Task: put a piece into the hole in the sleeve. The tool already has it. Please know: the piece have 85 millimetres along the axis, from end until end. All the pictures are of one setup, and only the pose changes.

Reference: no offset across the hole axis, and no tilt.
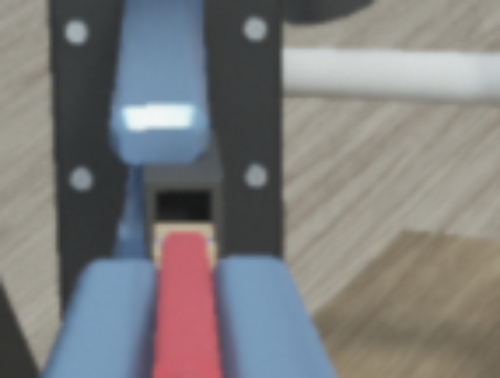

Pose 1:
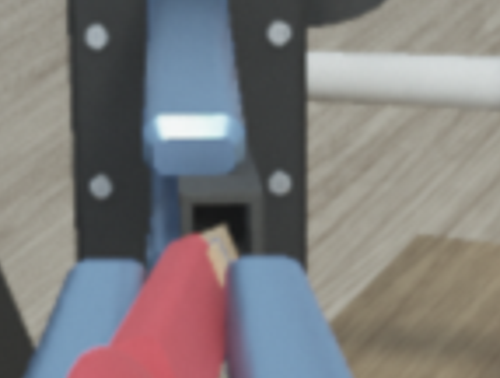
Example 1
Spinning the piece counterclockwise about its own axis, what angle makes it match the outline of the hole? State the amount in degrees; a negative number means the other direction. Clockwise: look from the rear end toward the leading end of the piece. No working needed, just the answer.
-22

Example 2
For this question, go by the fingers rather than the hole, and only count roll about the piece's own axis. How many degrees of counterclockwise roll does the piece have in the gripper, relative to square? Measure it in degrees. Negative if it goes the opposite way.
22

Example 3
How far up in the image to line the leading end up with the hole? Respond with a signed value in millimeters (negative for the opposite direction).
0.8

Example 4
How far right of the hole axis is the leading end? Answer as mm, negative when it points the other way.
-1.8

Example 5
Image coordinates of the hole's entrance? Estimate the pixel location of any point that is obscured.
(221,233)

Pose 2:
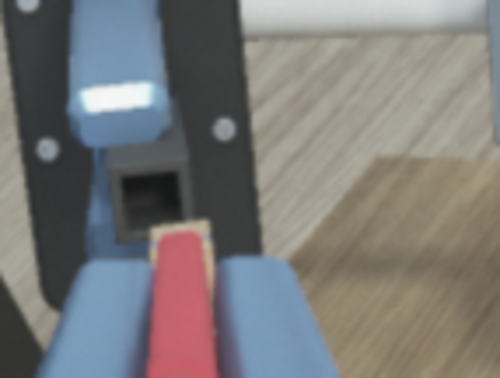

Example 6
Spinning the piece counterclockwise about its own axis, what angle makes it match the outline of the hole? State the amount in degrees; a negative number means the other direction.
-2

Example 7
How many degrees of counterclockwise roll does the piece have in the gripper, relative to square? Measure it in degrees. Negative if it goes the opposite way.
7

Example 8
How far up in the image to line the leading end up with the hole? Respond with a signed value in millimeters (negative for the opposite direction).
2.2

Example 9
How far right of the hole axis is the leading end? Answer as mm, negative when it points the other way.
3.6

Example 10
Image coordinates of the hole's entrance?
(152,202)

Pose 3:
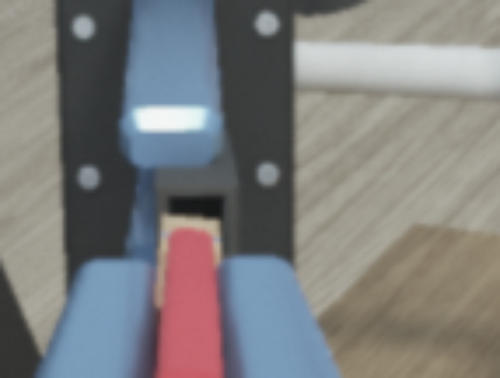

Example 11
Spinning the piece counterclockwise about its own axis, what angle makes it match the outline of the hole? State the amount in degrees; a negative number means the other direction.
7

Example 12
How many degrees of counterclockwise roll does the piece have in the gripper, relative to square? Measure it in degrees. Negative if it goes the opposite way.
-7

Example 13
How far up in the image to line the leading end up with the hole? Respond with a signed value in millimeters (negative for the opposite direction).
-0.4

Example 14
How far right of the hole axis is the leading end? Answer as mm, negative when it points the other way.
-1.3

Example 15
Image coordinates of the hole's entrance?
(197,225)

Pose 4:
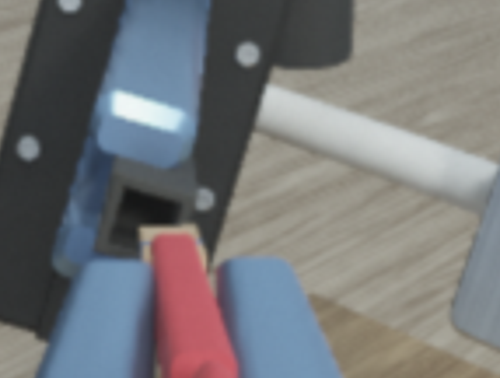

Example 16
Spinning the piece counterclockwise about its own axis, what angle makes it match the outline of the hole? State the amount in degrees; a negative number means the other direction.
-18

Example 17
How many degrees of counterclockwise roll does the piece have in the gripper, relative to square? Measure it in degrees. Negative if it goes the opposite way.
0

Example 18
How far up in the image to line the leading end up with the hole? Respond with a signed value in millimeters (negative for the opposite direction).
2.0

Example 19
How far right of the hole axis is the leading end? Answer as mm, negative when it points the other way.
2.9

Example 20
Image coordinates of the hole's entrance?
(145,224)

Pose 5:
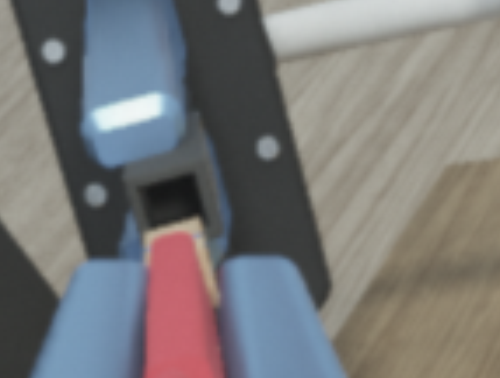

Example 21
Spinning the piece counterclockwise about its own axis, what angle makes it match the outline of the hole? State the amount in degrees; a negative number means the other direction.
0

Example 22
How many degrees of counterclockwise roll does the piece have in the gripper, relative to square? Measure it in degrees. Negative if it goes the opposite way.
15

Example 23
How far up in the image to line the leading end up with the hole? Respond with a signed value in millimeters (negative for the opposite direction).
2.8

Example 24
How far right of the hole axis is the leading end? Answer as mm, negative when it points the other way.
0.8

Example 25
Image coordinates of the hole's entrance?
(173,208)

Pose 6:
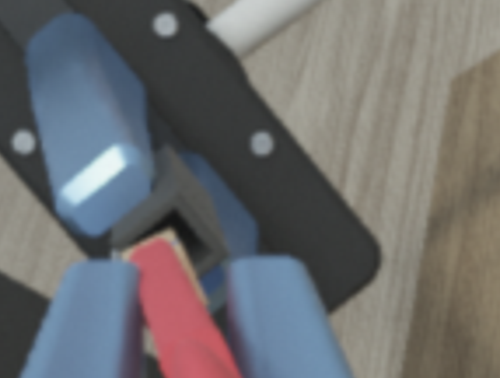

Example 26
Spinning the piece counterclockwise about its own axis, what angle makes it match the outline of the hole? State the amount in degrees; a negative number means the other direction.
14

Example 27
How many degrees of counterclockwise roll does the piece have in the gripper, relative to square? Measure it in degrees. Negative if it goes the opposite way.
24

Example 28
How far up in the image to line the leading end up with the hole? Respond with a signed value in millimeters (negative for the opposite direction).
0.3

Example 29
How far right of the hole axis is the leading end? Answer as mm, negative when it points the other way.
-1.9

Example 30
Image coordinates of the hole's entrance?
(170,249)

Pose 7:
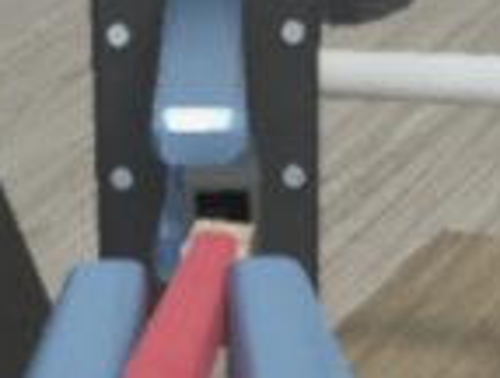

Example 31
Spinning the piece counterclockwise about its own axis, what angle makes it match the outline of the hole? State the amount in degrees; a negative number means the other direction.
6

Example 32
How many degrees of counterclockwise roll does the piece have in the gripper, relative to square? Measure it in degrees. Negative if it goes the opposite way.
-6

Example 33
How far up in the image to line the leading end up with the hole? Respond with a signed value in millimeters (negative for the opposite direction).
-1.5

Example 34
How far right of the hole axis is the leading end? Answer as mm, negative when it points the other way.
0.0

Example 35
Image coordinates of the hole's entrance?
(222,218)
